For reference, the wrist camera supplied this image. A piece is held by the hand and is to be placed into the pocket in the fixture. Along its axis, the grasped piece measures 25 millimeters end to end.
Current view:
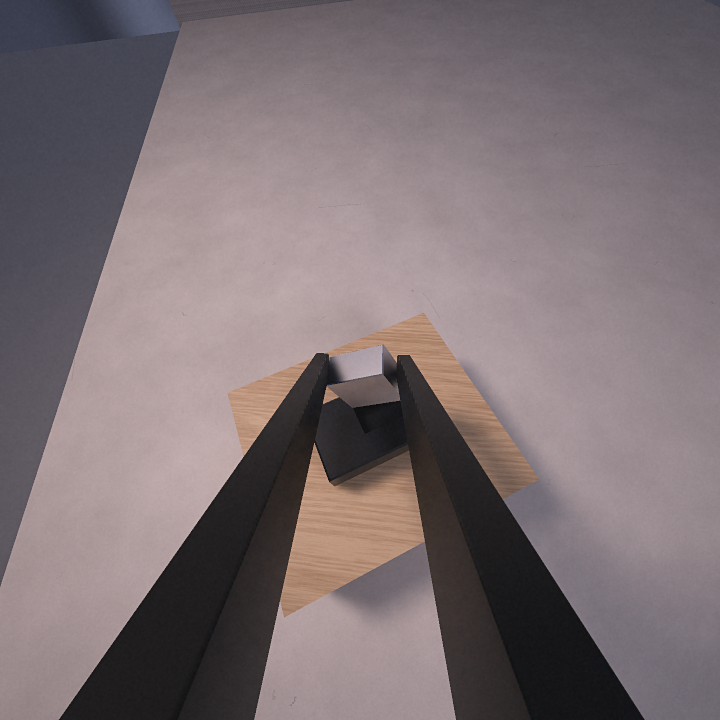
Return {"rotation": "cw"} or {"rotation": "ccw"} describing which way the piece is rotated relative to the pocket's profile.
{"rotation": "cw"}
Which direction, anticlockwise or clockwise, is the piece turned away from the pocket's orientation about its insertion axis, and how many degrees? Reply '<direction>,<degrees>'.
clockwise,26
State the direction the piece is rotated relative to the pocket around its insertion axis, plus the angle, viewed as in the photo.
clockwise, 26°
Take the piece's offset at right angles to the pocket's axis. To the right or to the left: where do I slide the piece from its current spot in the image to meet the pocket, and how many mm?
To the right, 2 mm
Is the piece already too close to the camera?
No
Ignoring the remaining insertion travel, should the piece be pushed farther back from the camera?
No.
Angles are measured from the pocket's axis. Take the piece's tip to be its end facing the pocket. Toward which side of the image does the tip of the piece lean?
Right
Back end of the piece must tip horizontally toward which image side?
Right
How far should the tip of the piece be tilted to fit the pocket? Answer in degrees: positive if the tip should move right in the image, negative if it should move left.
-24°
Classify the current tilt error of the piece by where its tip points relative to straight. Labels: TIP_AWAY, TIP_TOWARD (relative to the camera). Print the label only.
TIP_TOWARD
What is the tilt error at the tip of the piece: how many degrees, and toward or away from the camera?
4° toward the camera
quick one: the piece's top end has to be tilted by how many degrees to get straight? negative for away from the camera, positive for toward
+4°
